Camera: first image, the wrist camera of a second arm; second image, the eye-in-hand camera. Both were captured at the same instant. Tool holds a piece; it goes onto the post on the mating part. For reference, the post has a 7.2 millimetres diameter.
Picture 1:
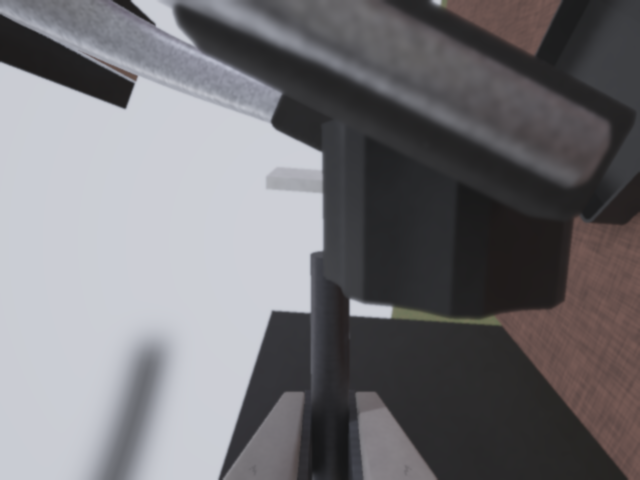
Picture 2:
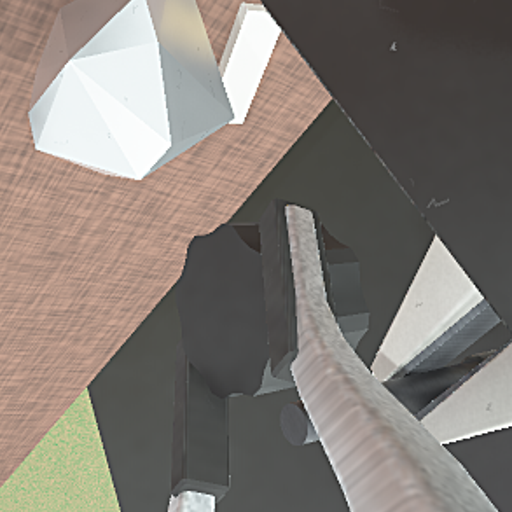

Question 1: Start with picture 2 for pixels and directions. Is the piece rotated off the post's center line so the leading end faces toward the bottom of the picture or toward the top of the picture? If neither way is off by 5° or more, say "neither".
neither
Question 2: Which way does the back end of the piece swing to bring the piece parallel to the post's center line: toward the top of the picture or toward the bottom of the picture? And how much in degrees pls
0.4° up
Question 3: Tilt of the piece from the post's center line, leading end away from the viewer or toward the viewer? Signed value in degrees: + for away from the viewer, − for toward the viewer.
0.0
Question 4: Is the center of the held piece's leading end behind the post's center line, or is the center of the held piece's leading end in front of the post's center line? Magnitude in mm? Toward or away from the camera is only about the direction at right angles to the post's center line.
12 mm in front
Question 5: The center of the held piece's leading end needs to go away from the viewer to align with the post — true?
yes
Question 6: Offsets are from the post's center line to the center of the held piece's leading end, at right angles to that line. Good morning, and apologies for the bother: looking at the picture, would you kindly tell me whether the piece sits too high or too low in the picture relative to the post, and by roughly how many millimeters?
Too high, by 19 mm
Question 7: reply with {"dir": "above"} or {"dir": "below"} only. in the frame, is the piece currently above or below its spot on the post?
{"dir": "above"}
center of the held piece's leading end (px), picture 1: (433, 277)
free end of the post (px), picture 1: (330, 254)
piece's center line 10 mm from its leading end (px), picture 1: (436, 193)
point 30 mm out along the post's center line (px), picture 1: (330, 72)
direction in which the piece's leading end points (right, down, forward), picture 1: [0.01, 0.99, 0.16]
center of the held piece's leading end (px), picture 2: (310, 300)
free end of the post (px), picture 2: (293, 424)
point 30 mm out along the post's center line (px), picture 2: (137, 464)
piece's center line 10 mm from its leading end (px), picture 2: (262, 306)
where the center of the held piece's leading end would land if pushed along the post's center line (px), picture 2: (314, 300)
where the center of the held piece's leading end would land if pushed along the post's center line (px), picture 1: (432, 285)
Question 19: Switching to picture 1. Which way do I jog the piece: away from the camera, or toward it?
away
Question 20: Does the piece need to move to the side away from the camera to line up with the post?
Yes
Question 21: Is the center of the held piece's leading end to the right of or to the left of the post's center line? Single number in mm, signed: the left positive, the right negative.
-15
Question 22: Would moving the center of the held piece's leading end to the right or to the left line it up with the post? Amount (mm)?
15 mm left
